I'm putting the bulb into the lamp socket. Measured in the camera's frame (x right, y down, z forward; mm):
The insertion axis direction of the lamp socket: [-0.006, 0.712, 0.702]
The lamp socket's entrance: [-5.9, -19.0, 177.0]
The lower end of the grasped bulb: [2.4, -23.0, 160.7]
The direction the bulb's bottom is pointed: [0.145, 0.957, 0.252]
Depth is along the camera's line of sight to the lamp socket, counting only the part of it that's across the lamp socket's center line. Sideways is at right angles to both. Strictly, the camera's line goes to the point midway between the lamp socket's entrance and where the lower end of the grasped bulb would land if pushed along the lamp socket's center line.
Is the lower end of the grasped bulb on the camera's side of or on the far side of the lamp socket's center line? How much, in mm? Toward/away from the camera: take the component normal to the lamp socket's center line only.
Camera's side, 8.9 mm
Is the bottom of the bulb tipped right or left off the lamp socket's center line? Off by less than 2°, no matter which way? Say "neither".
Right
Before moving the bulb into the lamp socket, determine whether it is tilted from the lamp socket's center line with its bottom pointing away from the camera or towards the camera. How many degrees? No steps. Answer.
Towards, 29.9°
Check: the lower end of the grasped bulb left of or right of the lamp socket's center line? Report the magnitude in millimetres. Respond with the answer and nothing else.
Right, 8.1 mm
